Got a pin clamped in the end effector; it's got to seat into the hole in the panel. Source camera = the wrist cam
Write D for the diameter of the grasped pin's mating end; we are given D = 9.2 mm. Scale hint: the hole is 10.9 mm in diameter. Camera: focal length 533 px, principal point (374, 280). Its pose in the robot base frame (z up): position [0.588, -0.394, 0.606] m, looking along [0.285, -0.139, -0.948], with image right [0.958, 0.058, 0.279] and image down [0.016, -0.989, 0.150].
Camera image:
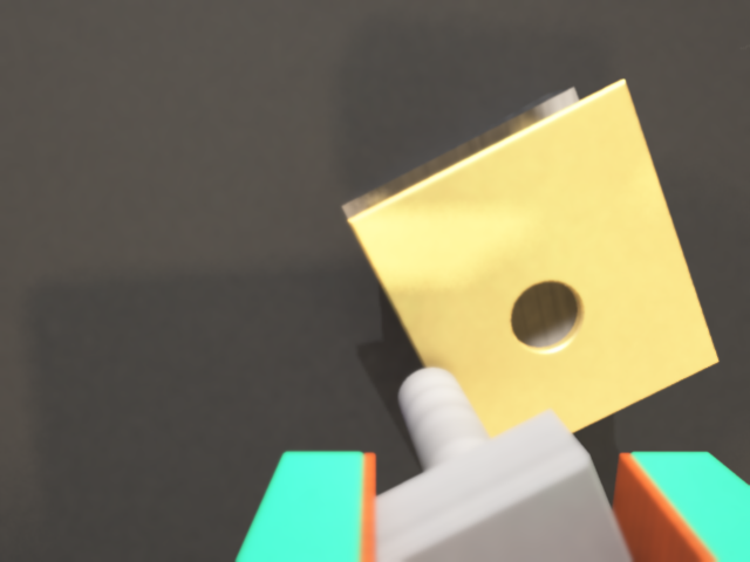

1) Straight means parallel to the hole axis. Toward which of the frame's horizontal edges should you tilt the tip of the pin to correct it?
Toward the bottom edge
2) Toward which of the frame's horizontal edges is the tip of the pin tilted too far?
Toward the top edge
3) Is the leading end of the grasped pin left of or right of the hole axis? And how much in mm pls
left, 17.9 mm
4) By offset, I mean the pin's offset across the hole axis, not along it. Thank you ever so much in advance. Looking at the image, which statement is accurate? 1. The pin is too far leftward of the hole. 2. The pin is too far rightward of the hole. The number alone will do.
1
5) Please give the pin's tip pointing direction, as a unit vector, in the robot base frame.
[0.11, 0.19, -0.98]
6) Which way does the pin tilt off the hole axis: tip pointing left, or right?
left
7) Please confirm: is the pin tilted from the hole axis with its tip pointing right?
no
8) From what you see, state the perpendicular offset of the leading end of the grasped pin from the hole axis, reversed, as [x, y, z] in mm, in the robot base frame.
[16.6, 11.8, 4.5]
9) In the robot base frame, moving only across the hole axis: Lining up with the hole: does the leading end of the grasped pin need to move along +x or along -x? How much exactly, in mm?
+x, 16.6 mm
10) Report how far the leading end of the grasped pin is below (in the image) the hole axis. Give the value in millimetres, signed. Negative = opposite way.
+10.7
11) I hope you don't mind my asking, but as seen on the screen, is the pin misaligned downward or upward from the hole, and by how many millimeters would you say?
Downward, 10.7 mm
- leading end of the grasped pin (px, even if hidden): (428, 393)
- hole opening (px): (547, 317)
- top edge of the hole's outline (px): (550, 282)
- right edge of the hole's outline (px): (582, 316)
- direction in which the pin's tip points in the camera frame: [-0.16, -0.33, 0.93]
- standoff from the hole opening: 1.8 mm
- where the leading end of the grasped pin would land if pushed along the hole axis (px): (426, 388)
